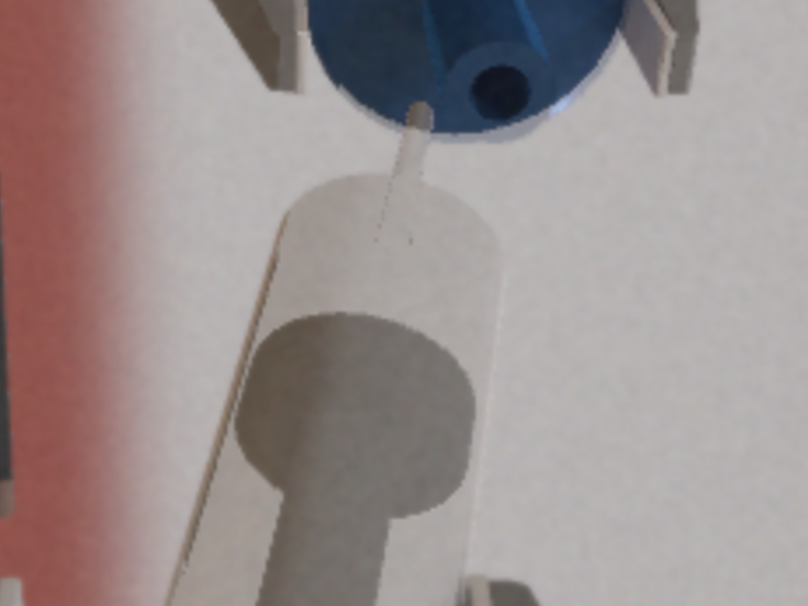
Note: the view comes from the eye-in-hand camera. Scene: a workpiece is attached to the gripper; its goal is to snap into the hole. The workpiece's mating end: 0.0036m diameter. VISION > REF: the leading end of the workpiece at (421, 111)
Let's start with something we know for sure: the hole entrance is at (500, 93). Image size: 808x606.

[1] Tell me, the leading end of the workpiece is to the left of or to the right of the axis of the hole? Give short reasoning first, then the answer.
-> Tip at (421, 111), hole at (500, 93)
Gap along the axis ≈ 1.0 mm
Pushed straight in, it lands at (420, 107)
Its miss has a component of 80.6 px to the left
Scale that way ≈ 8.85 px/mm
Offset = 80.6 / 8.85 = 9.1 mm
So: Left

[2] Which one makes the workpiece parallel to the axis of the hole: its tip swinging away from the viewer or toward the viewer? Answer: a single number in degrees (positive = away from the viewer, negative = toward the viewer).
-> 8

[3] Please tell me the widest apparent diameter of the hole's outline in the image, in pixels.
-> 63 px

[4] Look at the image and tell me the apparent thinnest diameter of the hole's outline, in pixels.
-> 54 px

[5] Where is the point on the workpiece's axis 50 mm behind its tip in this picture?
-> (345, 469)

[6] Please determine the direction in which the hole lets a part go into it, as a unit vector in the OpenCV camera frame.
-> [-0.03, -0.45, 0.89]

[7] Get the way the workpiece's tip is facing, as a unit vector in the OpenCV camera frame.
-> [0.20, -0.61, 0.77]

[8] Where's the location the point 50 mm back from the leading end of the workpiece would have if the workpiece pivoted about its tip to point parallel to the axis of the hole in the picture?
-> (483, 391)
